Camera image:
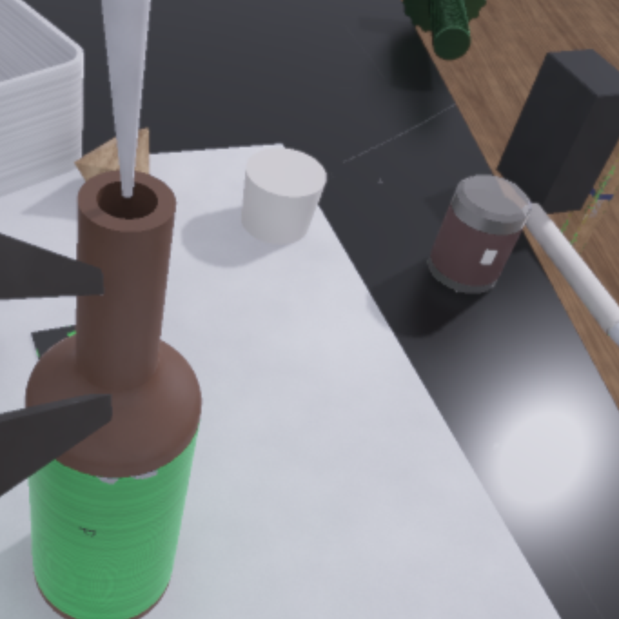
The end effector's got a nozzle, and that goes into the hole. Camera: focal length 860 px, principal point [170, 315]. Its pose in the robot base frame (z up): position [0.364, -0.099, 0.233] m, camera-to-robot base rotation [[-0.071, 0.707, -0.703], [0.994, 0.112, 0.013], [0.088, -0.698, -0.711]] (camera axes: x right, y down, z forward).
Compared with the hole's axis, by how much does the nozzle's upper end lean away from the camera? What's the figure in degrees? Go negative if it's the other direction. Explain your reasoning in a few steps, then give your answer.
If it were straight, the nozzle would be seen about 52° from end-on
It's seen about 57° from end-on
Its upper end leans 57 - 52 = 5° further from the camera, so its tip points nearer to the camera
Answer: 5

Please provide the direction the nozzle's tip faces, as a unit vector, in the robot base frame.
[0.07, 0.07, -1.00]

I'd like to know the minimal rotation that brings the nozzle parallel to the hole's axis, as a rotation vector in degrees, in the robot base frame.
[-4, 4, 0]

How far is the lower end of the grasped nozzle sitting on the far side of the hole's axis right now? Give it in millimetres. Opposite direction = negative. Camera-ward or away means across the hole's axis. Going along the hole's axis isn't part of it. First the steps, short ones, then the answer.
Tip at [127, 194], hole at [127, 199]
Gap along the axis ≈ 1.1 mm
Pushed straight in, it lands at [127, 199]
Its miss has a component of 0.1 px further from the camera
Scale that way ≈ 3.37 px/mm
Offset = 0.1 / 3.37 = 0.0 mm
Answer: 0.0

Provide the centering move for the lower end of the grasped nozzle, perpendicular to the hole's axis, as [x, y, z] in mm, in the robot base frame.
[0.0, 0.0, 0.0]

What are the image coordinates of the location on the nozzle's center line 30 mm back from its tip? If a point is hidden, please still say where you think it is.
[126, 35]

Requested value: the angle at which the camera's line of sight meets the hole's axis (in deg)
52°

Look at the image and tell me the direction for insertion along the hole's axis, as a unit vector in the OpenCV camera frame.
[-0.09, 0.70, 0.71]

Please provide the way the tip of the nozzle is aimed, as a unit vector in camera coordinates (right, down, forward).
[-0.03, 0.75, 0.66]

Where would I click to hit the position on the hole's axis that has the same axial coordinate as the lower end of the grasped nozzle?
[127, 194]

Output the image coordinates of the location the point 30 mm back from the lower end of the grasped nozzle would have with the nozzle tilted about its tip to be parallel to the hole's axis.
[137, 43]
